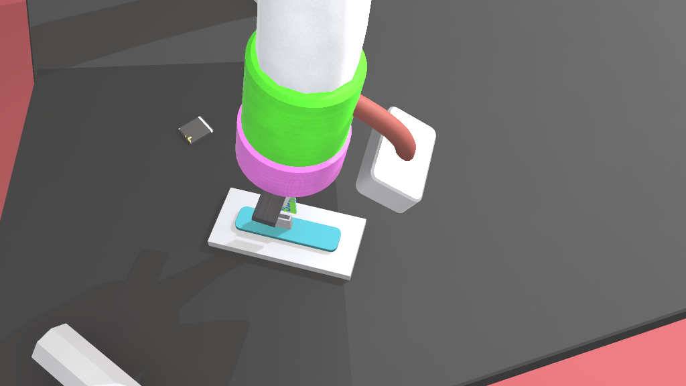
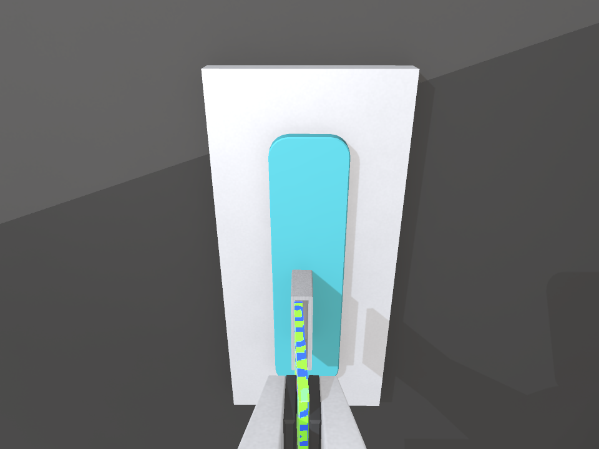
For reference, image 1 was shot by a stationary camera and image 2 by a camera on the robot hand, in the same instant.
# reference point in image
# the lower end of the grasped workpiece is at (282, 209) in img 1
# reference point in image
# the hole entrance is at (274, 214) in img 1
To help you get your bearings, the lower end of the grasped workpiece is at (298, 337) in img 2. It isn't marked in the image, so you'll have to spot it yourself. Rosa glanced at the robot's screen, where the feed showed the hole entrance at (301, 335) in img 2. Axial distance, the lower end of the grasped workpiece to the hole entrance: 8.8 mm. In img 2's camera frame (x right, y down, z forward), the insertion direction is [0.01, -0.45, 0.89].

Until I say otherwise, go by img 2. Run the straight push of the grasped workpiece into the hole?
Not yet. Tilt the grasped workpiece's back end 3° left, pivoting on its leading end. Shift the grasped workpiece 1.0 mm right and 7.1 mm away from the camera. Then push it straight in.
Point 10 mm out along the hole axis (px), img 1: (273, 208)
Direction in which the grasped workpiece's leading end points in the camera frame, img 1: [-0.01, 0.51, 0.86]
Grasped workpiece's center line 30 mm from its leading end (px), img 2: (303, 434)
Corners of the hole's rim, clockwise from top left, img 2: (295, 300), (308, 300), (307, 367), (295, 367)
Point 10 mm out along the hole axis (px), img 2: (301, 359)
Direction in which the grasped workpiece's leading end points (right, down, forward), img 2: [-0.04, -0.45, 0.89]
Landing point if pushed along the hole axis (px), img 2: (298, 316)
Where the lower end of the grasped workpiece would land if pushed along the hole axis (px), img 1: (283, 215)
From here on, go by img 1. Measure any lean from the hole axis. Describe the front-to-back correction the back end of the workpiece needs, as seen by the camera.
Leaning away from the camera
